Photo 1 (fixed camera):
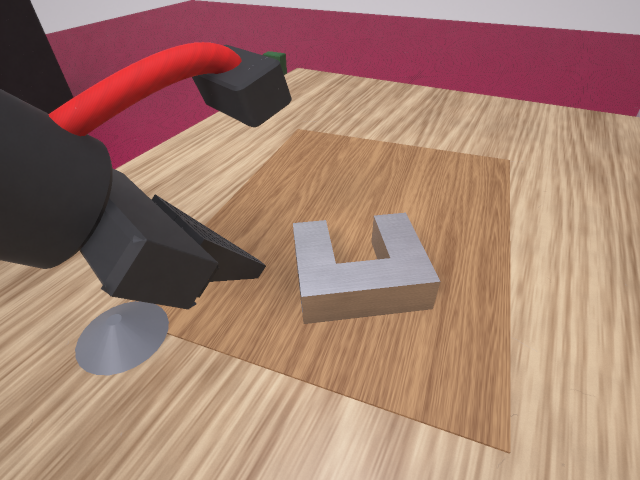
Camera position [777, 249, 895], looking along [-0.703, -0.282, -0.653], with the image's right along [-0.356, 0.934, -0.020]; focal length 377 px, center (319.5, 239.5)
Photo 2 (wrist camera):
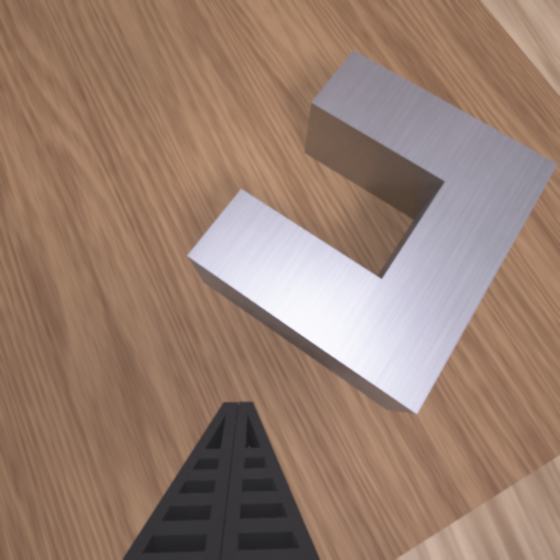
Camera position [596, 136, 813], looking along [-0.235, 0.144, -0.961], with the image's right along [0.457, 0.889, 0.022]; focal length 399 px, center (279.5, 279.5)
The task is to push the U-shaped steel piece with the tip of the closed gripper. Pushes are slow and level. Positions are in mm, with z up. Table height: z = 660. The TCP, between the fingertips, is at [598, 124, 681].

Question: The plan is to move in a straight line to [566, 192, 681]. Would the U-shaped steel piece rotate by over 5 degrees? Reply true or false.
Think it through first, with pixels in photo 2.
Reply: The push goes from [239, 416] to [374, 241].
In photo 2, it goes mostly up.
The center of mass is at [382, 234]. Projected to the push's height, it's at [386, 228].
The push's line passes through the center of mass.
Pushing up, through the center of mass, slides it with almost no turn.
Answer: false

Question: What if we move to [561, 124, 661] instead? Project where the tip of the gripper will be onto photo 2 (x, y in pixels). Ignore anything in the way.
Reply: [200, 322]

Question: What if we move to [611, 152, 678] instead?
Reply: [334, 413]
